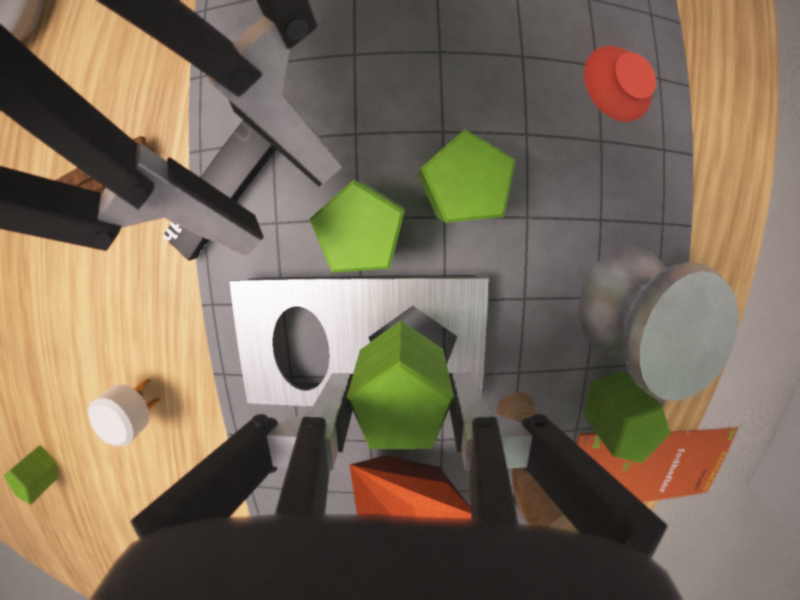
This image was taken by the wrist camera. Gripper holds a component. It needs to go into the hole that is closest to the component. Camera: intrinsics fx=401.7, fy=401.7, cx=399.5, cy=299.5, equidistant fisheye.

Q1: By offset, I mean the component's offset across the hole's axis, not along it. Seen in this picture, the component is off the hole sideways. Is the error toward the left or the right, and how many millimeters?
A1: Toward the left, 4.9 mm
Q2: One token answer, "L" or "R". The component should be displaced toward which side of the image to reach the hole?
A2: R
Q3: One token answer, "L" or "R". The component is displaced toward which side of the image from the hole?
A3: L
